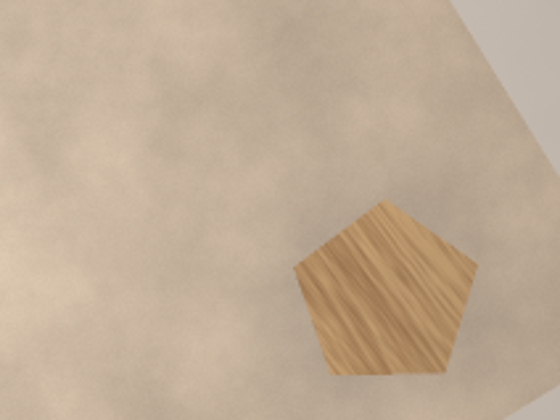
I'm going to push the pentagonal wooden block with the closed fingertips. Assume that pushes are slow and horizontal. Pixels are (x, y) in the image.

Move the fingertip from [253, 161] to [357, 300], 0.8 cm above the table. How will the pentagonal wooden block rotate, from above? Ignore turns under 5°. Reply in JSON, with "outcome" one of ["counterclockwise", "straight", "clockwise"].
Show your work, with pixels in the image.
In the image, it goes mostly down.
The center of mass is at [385, 297].
The push's line passes left of the center of mass.
Pushing down, left of the center of mass, turns it counterclockwise.
Answer: {"outcome": "counterclockwise"}
